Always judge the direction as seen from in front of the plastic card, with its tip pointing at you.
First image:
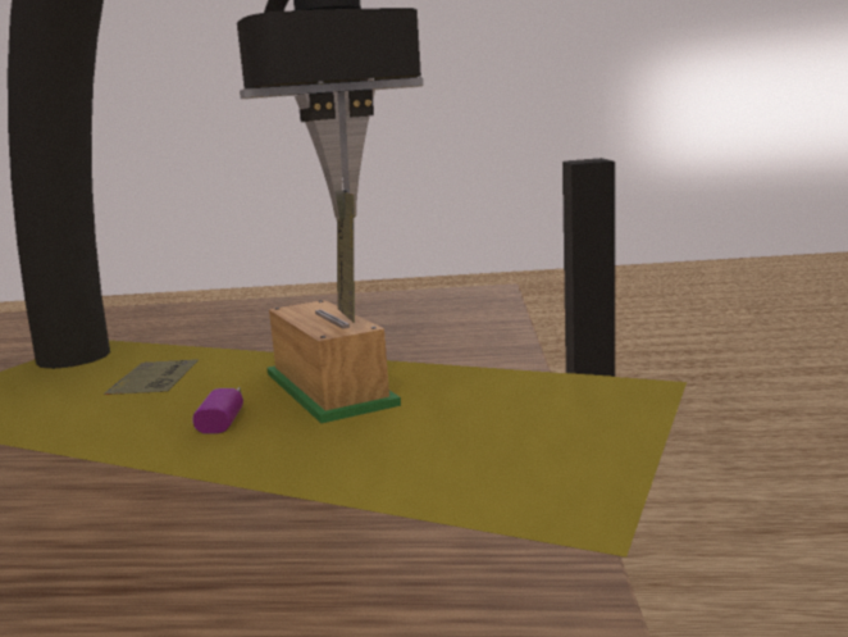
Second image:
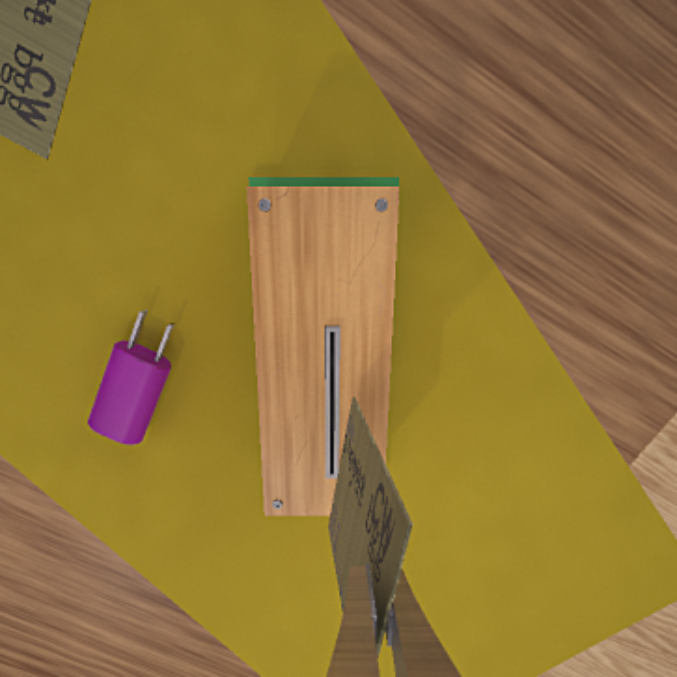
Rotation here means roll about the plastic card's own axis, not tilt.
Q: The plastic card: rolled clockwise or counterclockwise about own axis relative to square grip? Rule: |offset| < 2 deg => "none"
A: Counterclockwise
